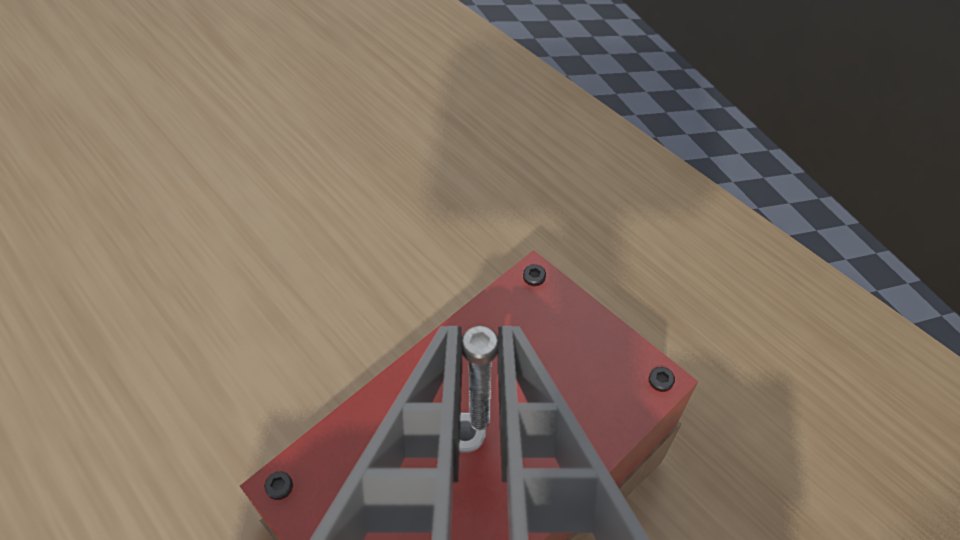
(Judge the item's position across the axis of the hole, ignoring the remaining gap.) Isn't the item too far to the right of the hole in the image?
Yes
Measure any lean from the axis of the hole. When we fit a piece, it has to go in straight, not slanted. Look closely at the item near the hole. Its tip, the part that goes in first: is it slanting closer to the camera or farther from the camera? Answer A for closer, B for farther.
A
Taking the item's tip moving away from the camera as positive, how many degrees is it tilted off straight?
-2°
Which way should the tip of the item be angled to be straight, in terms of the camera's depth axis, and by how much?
Away from the camera, 2°
